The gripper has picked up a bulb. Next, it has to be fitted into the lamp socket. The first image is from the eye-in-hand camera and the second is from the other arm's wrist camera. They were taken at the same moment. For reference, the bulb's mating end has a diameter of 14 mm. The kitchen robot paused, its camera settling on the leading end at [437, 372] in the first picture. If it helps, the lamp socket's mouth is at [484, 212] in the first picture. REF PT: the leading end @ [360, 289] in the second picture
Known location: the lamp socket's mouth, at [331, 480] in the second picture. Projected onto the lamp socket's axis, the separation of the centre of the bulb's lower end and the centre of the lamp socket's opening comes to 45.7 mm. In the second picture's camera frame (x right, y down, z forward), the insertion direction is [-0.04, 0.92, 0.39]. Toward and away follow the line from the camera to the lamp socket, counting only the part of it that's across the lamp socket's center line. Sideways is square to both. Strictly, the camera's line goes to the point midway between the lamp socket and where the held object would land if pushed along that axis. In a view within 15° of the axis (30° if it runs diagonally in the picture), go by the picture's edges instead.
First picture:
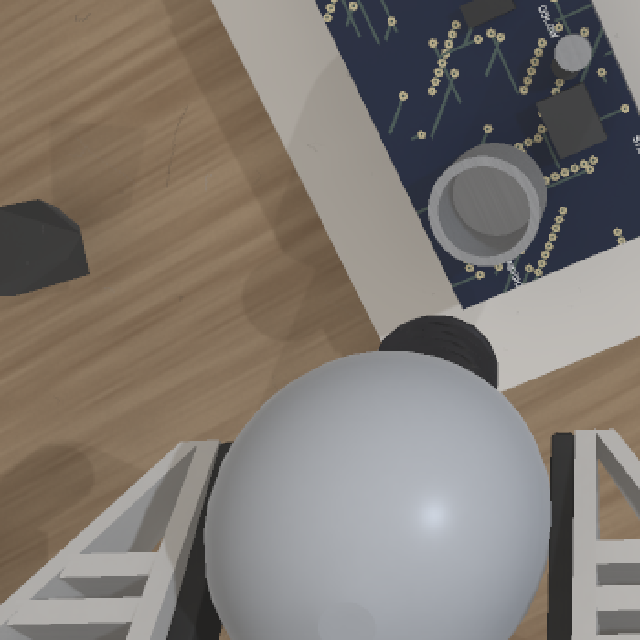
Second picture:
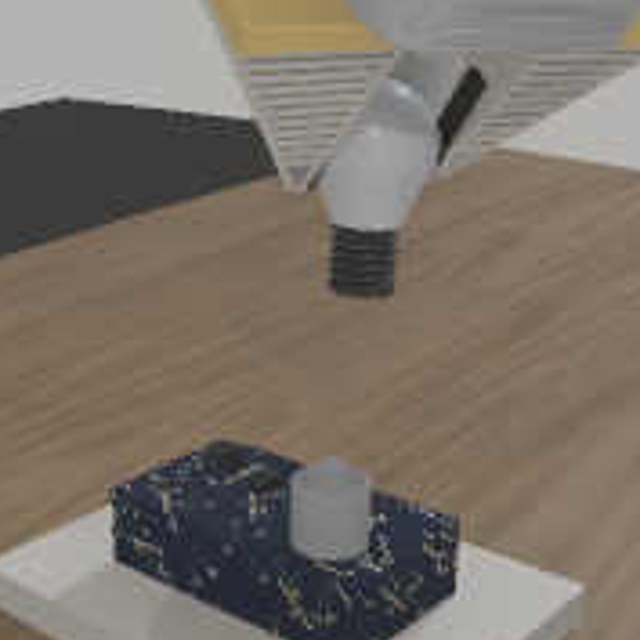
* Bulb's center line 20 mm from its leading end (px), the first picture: [406, 458]
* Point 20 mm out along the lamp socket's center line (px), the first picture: [464, 243]
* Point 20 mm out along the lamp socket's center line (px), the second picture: [334, 396]
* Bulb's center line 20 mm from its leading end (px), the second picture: [368, 192]
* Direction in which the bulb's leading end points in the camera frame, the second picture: [-0.08, 0.93, 0.37]
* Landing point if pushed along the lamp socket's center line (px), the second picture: [353, 494]
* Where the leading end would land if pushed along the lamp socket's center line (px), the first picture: [491, 261]
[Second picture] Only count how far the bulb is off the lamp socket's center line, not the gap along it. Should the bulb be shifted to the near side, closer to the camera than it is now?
No
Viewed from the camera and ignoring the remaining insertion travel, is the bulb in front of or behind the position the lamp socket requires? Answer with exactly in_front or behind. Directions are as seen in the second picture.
in_front
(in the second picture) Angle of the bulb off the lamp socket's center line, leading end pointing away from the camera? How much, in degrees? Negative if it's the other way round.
-1.5
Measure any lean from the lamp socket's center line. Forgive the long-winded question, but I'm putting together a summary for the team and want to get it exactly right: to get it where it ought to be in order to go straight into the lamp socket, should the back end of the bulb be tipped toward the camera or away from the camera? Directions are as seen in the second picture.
Toward
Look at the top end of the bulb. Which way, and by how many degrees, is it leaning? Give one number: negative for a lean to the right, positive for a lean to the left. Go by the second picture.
-2.5°
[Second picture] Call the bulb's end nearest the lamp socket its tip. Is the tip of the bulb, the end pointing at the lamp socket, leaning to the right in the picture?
No
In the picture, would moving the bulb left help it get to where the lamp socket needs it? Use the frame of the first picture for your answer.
Yes
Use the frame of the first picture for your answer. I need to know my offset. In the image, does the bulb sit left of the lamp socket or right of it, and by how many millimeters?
Right of it, 4.7 mm
